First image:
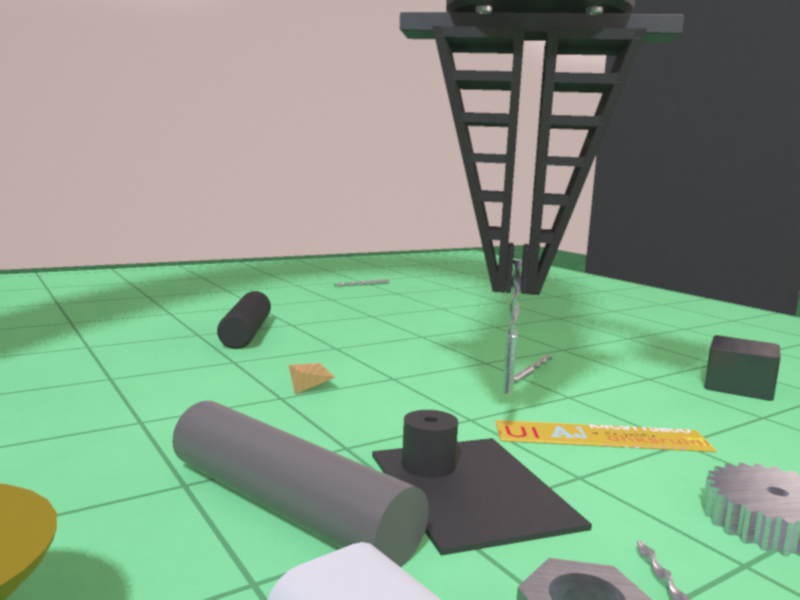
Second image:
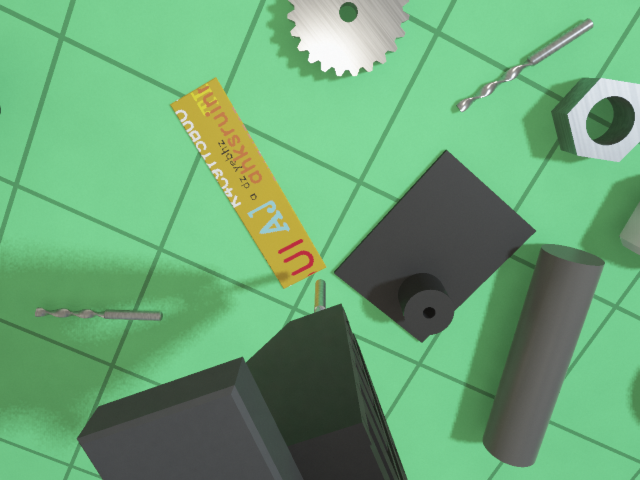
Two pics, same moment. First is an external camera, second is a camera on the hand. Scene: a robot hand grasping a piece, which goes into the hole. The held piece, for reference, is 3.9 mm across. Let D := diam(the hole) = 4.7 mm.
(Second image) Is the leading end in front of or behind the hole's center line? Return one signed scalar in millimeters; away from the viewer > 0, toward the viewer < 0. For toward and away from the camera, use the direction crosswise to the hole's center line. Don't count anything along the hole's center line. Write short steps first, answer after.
The second image: leading end at [320, 283], hole at [429, 312]
The first image: leading end at [507, 393], hole at [431, 419]
Let g be the gap along the axis, d the offset away from the second image's camera, and s the offset to the right in the second image
s ≈ -36.2 mm
In the second image it looks -23.8 mm out along the axis: 0.47 g + 0.86 d + 0.17 s = -23.8
In the first image it looks 11.4 mm out along the axis: 0.93 g + 0.09 d - 0.36 s = 11.4
Solving: g = 0.2 mm, d = -20.7 mm
Answer: -20.7
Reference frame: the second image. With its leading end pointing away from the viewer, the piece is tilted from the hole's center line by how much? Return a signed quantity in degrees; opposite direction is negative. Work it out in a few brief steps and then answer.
Leading end at [320, 283]
20 mm back along its center line: [320, 307]
If it were straight, that would be at [320, 307]
The difference has a component of 0.0 px toward the viewer
At about 2.83 px/mm, that's 0.0 / 2.83 = 0.0 mm
Its tail end leans asin(0.0 / 20) = 0° that way
Answer: 0
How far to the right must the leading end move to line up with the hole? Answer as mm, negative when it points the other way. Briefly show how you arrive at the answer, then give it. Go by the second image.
Leading end at [320, 283], hole at [429, 312]
Gap along the axis ≈ 0.2 mm
Pushed straight in, it lands at [320, 283]
Its miss has a component of 99.6 px to the left
Scale that way ≈ 2.75 px/mm
Offset = 99.6 / 2.75 = 36.2 mm
Answer: 36.2
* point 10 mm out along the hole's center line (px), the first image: [432, 391]
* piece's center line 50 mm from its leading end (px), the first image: [517, 262]
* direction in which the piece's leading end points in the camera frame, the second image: [0.01, -0.31, 0.95]
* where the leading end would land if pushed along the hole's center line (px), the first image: [507, 393]
